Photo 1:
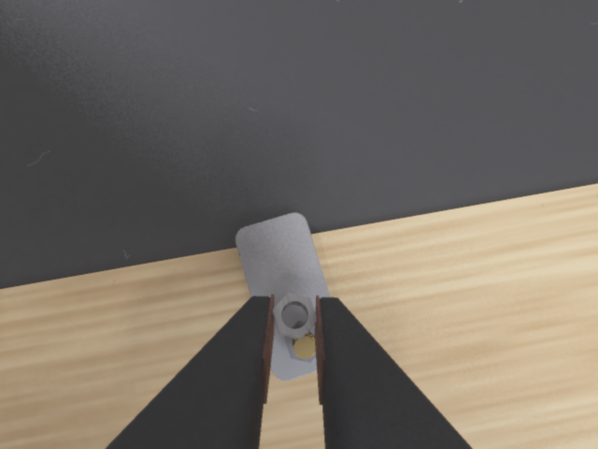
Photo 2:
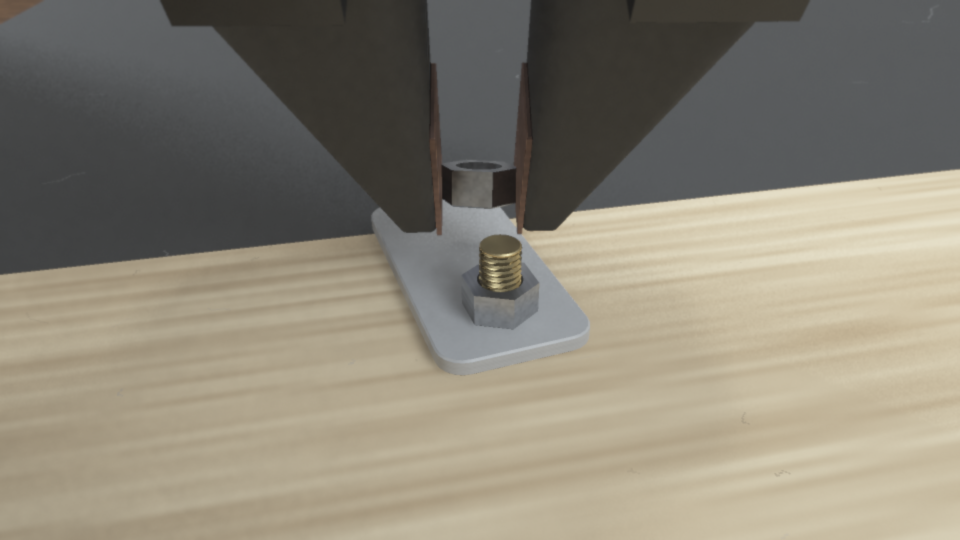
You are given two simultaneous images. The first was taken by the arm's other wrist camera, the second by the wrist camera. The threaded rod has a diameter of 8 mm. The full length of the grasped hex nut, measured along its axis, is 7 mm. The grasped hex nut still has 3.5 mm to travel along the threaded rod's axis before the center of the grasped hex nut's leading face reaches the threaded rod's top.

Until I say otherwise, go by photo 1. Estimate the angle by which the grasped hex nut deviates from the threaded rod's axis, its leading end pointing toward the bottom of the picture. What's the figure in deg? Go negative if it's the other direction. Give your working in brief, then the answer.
Leading end at [294, 318]
10 mm back along its center line: [295, 313]
If it were straight, that would be at [294, 322]
The difference has a component of 9.0 px toward the top of the picture
At about 3.34 px/mm, that's 9.0 / 3.34 = 2.7 mm
Its tail end leans asin(2.7 / 10) = 16° that way, so its leading end points toward the bottom of the picture
Final answer: 16
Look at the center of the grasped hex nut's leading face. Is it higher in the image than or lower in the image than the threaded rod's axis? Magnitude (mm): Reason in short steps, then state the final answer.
Leading end at [294, 318], threaded rod at [304, 347]
Gap along the axis ≈ 3.5 mm
Pushed straight on, it lands at [294, 316]
Its miss has a component of 30.8 px toward the top of the picture
Scale that way ≈ 3.0 px/mm
Offset = 30.8 / 3.0 = 10.3 mm
Final answer: Higher, 10.3 mm
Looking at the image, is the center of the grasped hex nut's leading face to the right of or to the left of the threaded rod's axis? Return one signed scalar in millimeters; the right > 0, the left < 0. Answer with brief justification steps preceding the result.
Leading end at [294, 318], threaded rod at [304, 347]
Gap along the axis ≈ 3.5 mm
Pushed straight on, it lands at [294, 316]
Its miss has a component of 10.6 px to the left
Scale that way ≈ 2.88 px/mm
Offset = 10.6 / 2.88 = 3.7 mm
Final answer: -3.7
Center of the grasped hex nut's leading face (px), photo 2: [478, 201]
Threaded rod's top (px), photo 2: [500, 244]
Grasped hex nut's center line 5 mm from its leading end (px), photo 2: [478, 175]
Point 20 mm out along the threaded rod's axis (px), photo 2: [502, 141]
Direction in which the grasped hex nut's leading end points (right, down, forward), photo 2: [-0.02, 0.96, 0.29]
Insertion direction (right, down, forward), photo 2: [0.00, 0.84, 0.54]
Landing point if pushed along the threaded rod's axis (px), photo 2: [478, 217]
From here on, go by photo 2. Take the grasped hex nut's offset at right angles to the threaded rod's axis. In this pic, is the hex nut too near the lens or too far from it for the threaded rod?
Too far
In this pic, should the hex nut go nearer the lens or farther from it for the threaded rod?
Nearer
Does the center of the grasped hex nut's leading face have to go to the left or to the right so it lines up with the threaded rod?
Right
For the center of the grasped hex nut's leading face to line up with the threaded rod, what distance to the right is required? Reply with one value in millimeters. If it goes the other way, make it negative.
4.2
